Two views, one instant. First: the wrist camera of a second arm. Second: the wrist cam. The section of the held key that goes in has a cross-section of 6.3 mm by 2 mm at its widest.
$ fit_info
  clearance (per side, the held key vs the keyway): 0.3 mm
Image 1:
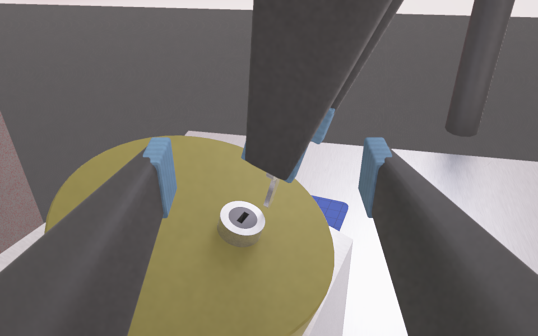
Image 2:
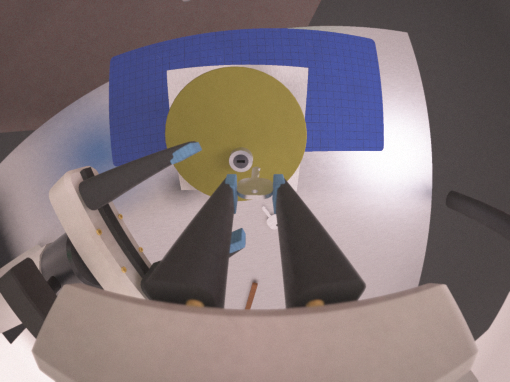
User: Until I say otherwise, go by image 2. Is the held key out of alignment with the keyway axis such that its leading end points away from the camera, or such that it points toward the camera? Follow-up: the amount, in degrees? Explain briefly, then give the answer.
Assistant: If it were straight, the held key would be seen about 25° from end-on
It's seen about 24° from end-on
Its back end leans 25 - 24 = 1° toward the camera, so its leading end points away from the camera
Answer: 1° away
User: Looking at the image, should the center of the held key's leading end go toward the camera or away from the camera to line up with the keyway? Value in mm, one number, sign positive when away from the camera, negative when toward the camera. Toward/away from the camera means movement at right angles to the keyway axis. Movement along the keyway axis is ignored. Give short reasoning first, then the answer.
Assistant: Image 2: leading end at (256, 167), keyway at (240, 161)
Image 1: leading end at (267, 206), keyway at (242, 217)
Let g be the gap along the axis, d the offset away from image 2's camera, and s the offset to the right in image 2
s ≈ 12.7 mm
In image 2 it looks 3.0 mm out along the axis: 0.4 g + 0.91 d - 0.09 s = 3.0
In image 1 it looks 7.6 mm out along the axis: 0.7 g - 0.24 d + 0.67 s = 7.6
Solving: g = 0.2 mm, d = 4.5 mm
Answer: -4.5
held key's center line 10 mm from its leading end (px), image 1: (272, 190)
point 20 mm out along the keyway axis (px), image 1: (254, 182)
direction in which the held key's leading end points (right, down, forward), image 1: [-0.22, 0.73, 0.64]
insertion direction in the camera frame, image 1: [-0.25, 0.74, 0.62]
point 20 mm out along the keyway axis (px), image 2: (239, 172)
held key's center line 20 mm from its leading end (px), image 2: (255, 179)
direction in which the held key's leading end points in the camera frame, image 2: [0.03, -0.51, 0.86]
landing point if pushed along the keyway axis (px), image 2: (256, 167)
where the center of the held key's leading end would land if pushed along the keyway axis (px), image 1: (267, 206)
